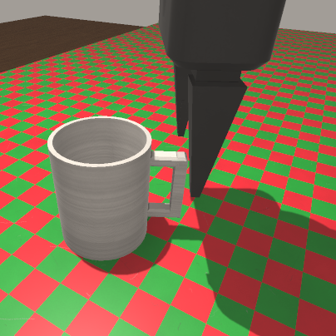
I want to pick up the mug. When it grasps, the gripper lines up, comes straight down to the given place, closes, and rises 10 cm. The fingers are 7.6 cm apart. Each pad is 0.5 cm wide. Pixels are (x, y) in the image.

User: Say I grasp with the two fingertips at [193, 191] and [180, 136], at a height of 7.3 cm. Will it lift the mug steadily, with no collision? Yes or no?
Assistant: Yes
